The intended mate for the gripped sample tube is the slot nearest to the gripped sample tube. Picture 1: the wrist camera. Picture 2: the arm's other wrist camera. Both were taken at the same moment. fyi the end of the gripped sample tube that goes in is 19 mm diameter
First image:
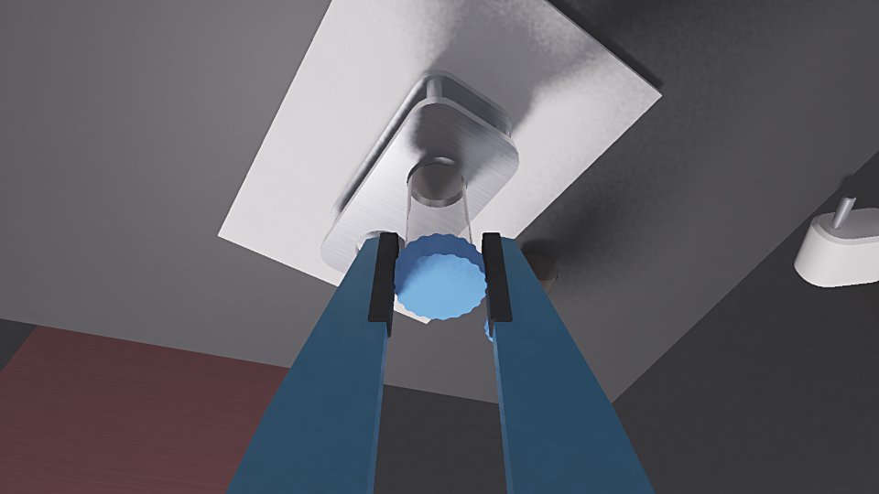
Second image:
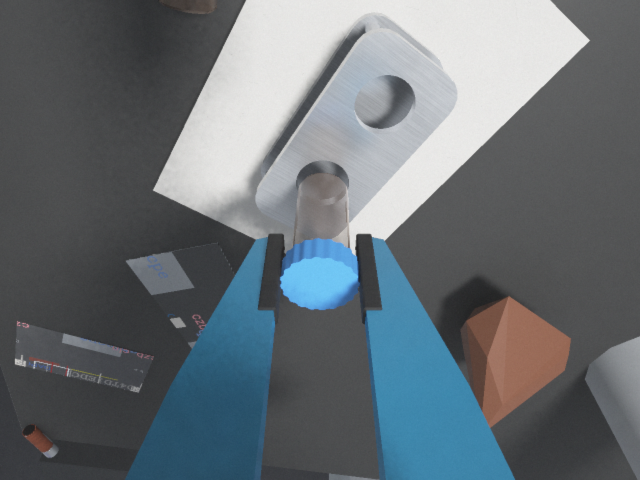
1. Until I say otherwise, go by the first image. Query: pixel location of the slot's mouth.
(437, 183)

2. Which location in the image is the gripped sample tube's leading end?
(436, 186)

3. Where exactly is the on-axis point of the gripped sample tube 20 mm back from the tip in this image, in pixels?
(438, 223)

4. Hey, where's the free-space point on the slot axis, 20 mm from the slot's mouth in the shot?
(436, 221)

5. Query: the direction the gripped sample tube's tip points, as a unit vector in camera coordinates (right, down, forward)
[-0.03, -0.64, 0.77]

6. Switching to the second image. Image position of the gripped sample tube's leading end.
(323, 192)

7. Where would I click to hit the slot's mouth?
(322, 183)

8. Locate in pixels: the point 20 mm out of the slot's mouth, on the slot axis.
(322, 215)

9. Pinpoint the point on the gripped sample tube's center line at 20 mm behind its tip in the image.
(321, 226)

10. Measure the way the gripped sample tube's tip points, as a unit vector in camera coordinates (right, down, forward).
[0.03, -0.68, 0.74]

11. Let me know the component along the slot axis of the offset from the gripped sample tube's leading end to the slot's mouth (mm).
3.7

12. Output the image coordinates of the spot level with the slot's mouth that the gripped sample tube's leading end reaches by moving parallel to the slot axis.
(322, 186)

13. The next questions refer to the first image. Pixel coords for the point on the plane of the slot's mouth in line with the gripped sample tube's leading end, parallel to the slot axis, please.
(436, 180)

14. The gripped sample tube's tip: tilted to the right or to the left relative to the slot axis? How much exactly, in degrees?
1° left

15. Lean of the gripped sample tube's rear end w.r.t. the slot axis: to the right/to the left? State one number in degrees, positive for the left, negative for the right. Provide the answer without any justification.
-1

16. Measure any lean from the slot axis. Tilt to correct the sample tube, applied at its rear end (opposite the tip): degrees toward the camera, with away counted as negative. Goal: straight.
-2°

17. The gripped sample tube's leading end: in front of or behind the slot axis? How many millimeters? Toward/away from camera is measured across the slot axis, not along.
1.4 mm in front

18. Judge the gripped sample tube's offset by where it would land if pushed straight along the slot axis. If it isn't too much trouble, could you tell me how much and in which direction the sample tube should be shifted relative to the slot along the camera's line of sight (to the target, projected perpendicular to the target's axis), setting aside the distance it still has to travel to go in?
1.4 mm away from the camera

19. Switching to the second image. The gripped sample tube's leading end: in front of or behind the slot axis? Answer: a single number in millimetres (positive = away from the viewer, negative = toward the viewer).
+1.4

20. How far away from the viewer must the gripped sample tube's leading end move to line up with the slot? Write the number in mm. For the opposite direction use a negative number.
-1.4

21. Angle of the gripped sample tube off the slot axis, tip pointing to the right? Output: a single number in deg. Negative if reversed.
+2
